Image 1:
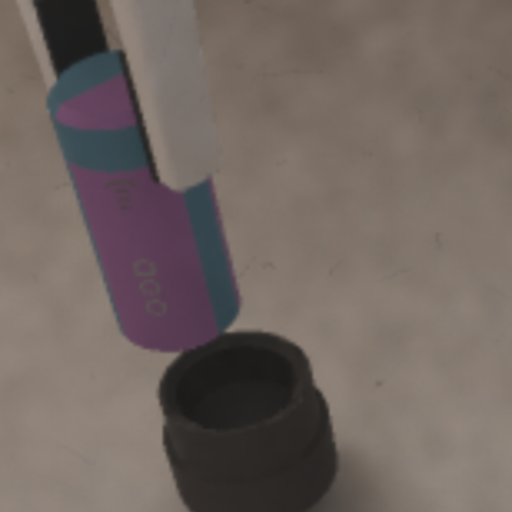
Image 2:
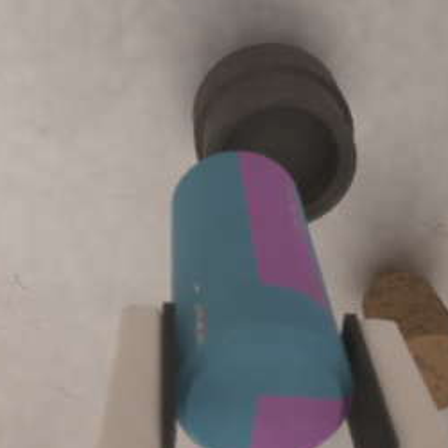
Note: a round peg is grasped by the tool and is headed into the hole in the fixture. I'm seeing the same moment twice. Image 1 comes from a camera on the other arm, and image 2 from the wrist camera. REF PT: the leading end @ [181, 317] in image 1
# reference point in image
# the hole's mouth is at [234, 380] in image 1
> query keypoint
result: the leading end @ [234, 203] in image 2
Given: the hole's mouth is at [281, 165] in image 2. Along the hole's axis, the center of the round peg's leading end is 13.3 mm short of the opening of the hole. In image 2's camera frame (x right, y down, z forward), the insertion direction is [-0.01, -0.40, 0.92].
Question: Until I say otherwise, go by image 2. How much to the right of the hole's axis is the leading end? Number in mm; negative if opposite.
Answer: -11.3

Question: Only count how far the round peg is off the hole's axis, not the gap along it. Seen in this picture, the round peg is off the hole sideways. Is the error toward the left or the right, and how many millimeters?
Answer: Toward the left, 11.3 mm

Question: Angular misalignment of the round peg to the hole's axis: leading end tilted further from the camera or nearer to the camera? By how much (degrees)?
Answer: 0°
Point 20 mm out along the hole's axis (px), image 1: [216, 309]
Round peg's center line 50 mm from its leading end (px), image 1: [124, 113]
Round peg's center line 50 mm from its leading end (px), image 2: [259, 372]
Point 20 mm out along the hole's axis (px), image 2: [294, 212]
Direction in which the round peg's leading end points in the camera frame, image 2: [-0.01, -0.40, 0.92]
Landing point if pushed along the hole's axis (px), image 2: [230, 173]
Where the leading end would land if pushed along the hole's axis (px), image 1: [194, 363]

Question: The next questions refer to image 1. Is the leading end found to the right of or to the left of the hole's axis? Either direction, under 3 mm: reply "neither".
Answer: Left

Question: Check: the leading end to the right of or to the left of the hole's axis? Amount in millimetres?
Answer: Left, 7.4 mm
